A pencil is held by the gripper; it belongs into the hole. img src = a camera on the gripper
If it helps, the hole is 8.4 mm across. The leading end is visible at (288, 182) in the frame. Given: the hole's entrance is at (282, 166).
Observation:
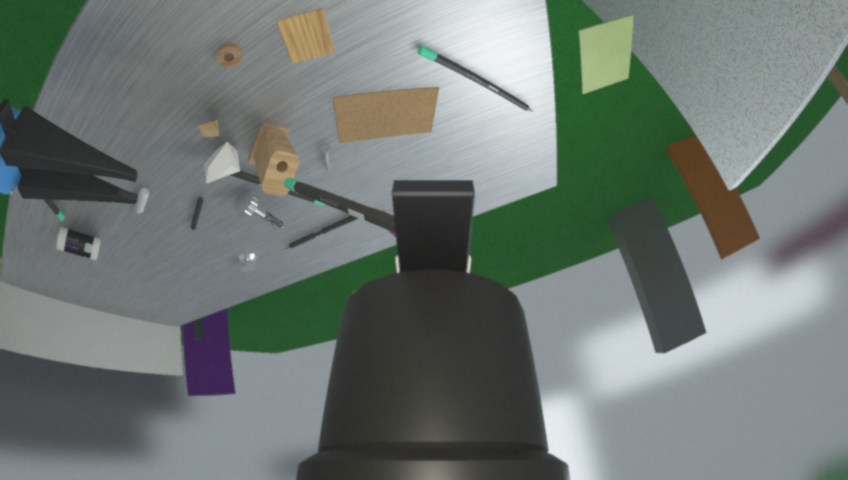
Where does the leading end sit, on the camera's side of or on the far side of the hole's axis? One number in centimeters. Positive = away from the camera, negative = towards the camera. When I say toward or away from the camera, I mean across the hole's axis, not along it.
0.36
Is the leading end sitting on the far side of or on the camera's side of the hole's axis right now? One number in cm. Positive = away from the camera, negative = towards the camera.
0.36
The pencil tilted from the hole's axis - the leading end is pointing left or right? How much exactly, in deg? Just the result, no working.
left, 20°
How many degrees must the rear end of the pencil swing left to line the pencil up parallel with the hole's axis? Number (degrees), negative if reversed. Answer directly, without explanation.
20
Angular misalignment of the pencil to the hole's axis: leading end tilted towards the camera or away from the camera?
away
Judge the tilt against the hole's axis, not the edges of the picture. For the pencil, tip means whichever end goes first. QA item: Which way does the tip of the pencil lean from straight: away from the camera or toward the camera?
The tip leans 6° away from the camera.
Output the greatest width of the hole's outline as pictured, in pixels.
11 px
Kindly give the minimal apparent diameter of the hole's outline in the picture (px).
10 px
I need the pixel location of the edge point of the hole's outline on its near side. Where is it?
(279, 162)
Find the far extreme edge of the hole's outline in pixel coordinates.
(284, 171)
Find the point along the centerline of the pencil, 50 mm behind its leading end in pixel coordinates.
(328, 198)
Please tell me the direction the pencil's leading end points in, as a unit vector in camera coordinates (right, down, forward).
[-0.78, -0.29, 0.56]
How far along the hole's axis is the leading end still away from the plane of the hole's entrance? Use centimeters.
1.93 cm
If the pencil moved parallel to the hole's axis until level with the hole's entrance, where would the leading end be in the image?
(283, 171)
